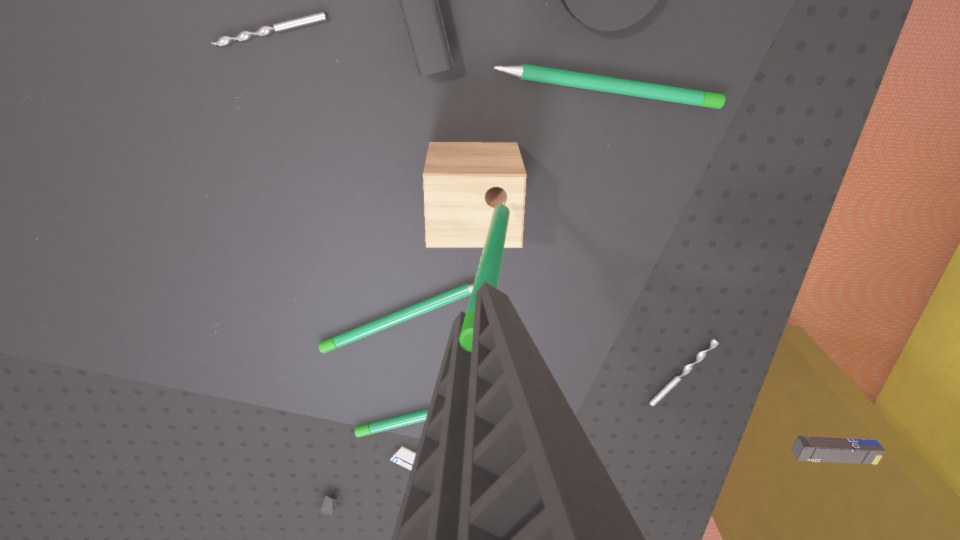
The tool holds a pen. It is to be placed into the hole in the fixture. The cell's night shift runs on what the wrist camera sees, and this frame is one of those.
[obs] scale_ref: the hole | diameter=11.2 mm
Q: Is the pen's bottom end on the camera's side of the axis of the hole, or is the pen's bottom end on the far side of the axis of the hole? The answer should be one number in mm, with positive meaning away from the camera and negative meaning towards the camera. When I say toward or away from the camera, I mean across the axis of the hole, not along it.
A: -0.2
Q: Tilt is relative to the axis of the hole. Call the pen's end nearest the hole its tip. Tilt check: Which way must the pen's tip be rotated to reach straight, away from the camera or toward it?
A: The tip must be rotated 6° toward the camera.
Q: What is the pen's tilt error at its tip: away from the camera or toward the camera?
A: The tip is off by 6° away from the camera.
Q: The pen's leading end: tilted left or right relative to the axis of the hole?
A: right
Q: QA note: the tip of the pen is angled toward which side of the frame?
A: Right
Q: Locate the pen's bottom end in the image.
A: (503, 203)
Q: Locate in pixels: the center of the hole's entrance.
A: (495, 197)
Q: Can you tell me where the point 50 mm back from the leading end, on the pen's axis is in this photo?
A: (495, 240)
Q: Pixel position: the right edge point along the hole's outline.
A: (507, 195)
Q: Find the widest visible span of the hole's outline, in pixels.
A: 23 px
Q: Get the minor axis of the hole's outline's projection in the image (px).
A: 21 px
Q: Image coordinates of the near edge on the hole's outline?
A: (494, 186)
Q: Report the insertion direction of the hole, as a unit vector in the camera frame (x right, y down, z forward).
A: [-0.02, -0.49, 0.87]
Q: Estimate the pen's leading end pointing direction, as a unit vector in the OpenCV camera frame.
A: [0.10, -0.40, 0.91]
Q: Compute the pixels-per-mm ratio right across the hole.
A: 2.0
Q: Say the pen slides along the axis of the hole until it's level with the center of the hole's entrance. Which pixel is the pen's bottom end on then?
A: (502, 196)
